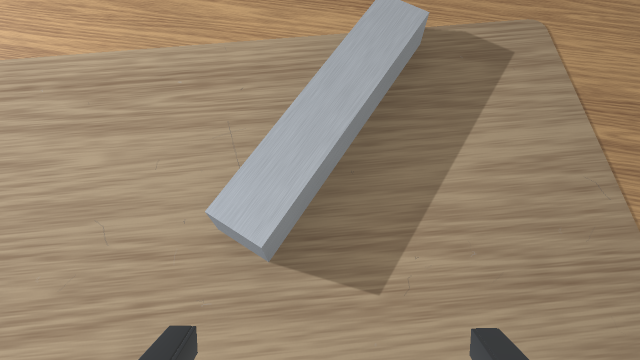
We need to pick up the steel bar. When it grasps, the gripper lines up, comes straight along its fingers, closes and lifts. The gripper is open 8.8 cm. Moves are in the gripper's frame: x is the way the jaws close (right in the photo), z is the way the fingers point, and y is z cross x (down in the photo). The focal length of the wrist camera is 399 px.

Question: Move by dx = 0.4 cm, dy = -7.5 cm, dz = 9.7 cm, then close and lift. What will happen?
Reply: It slips out of the fingers as they lift.

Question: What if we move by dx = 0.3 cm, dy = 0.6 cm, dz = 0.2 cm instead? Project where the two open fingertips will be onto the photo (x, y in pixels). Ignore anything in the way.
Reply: [209, 352] and [477, 354]
